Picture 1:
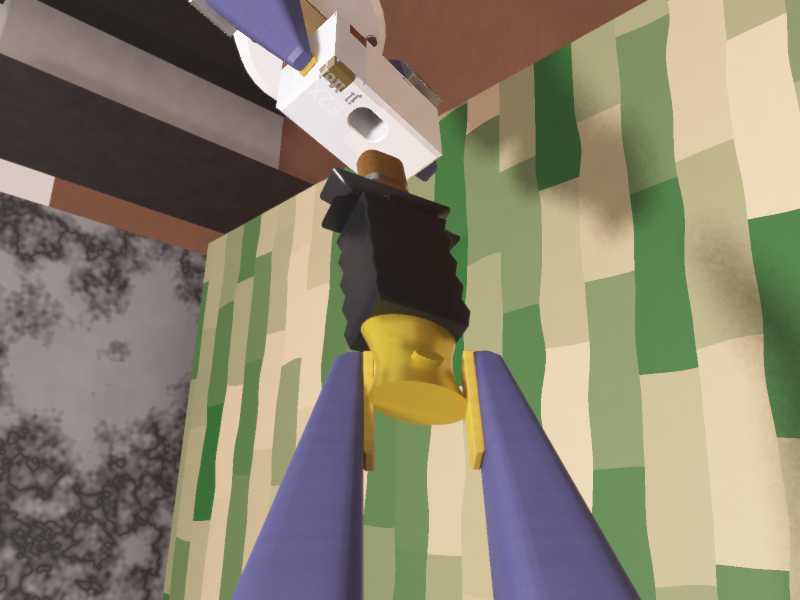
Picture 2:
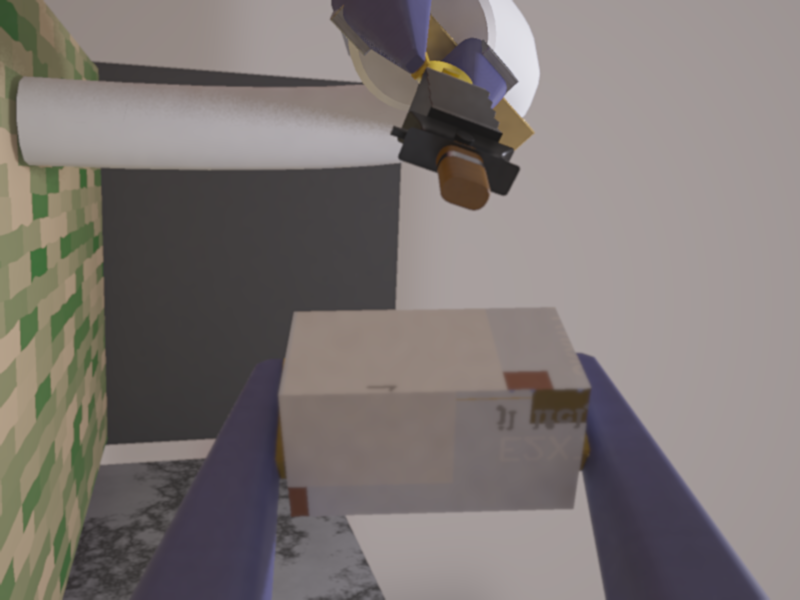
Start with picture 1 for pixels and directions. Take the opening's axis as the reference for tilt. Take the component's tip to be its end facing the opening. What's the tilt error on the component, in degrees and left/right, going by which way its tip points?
5° left
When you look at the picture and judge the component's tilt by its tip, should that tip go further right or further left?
The tip should go further right.
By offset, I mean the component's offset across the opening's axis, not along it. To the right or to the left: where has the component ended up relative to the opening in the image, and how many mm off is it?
To the right, 3 mm
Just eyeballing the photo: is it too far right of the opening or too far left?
It's too far right.
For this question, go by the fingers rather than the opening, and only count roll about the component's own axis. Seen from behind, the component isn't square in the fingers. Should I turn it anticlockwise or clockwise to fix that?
anticlockwise
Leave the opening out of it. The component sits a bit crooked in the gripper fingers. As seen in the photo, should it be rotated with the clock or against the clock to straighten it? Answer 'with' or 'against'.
against
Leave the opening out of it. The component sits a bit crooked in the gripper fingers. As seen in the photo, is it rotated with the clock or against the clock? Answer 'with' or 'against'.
with
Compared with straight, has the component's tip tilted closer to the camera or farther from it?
Farther from the camera.
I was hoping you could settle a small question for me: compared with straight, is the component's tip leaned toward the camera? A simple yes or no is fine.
No
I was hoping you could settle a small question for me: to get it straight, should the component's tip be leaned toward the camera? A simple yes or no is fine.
Yes
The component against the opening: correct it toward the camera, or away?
away
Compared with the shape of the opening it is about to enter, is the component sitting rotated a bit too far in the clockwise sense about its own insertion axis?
No
